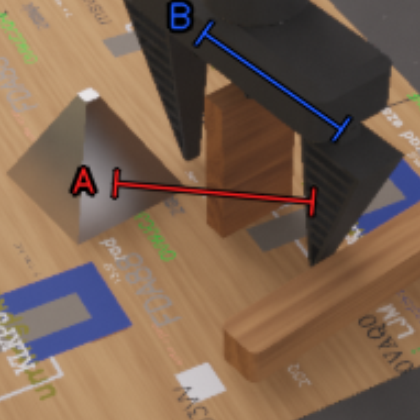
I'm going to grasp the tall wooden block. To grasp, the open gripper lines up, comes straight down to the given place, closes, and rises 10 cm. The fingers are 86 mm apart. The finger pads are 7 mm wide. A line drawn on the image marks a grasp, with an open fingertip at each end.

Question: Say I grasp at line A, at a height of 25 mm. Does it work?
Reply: No
